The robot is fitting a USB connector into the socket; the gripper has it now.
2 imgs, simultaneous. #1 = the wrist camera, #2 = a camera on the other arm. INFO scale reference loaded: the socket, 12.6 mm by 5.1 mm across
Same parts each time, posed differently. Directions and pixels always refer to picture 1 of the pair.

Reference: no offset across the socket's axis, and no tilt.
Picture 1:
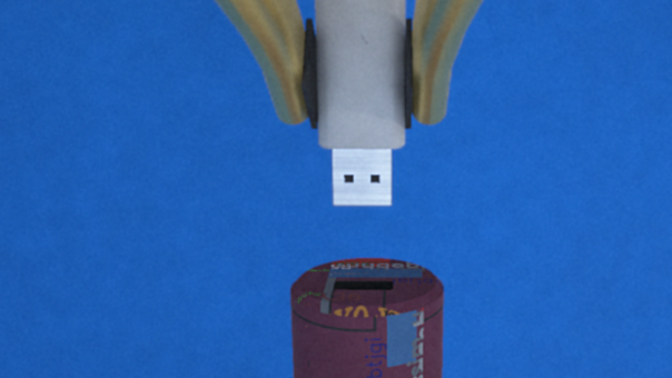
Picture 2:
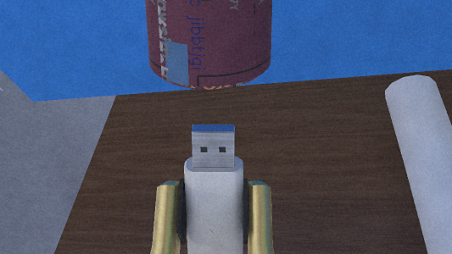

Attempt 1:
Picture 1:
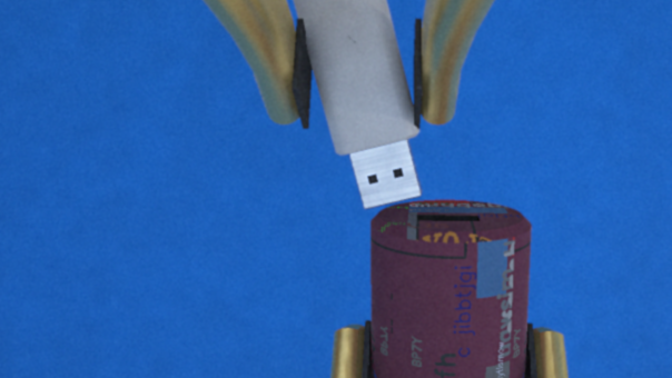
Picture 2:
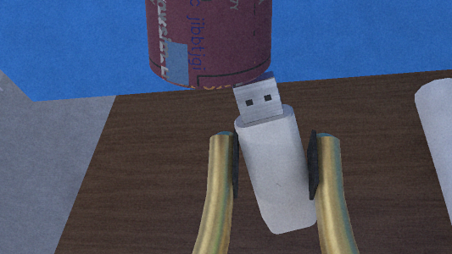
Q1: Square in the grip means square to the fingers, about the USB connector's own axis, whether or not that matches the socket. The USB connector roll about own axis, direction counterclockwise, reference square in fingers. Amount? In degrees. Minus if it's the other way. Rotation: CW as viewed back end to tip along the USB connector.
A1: -5
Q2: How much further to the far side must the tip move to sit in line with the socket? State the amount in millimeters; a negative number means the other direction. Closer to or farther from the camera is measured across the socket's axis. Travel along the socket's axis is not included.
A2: -1.6
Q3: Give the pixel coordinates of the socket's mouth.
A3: (448, 218)
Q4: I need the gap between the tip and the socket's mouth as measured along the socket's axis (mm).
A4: 3.2

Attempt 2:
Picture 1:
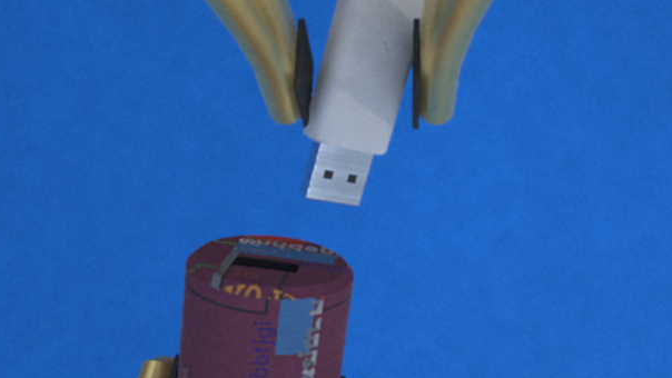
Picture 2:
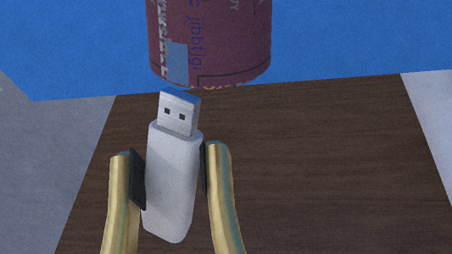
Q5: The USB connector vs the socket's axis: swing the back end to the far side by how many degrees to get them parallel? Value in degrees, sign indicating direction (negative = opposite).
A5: 1
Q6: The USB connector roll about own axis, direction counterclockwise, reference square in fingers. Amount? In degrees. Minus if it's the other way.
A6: 26
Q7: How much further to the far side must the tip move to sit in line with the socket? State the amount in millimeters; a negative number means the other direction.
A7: -8.6
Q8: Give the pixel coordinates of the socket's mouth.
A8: (266, 264)
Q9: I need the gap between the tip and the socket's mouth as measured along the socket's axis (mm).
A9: 12.4

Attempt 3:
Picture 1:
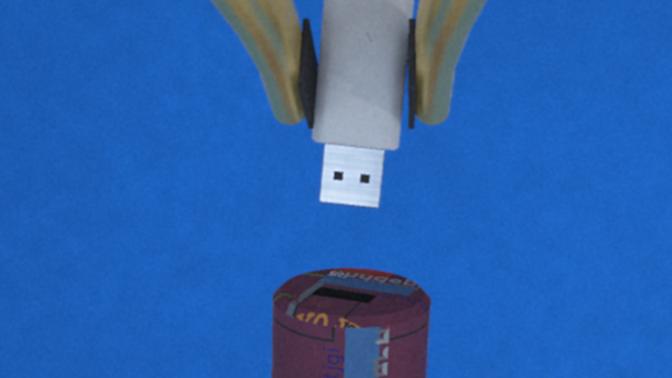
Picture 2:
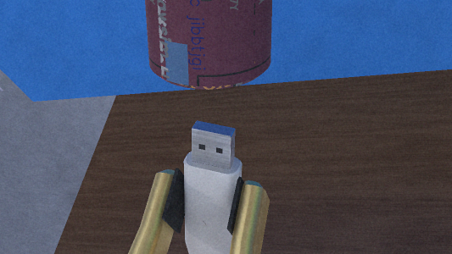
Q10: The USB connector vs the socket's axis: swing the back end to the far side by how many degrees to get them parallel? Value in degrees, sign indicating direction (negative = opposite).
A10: -4
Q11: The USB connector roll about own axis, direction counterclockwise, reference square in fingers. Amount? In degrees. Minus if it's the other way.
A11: 0
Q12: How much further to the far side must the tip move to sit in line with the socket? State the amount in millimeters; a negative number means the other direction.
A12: -1.5
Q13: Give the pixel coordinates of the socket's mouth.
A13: (343, 294)
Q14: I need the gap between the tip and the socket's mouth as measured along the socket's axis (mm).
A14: 19.0

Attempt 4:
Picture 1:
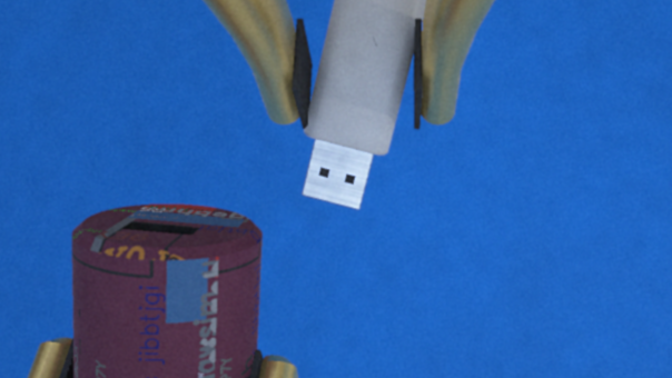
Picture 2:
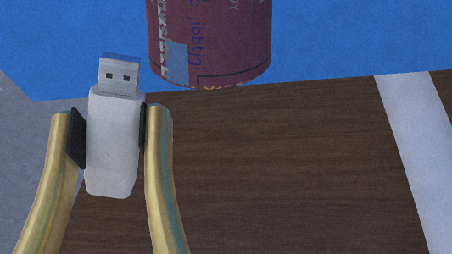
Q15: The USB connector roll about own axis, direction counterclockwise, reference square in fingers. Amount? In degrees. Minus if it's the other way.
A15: 0
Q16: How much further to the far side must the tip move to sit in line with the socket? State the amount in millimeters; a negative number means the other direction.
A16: -11.8
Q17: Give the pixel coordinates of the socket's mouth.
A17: (161, 228)
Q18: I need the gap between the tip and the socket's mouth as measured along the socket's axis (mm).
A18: 3.8
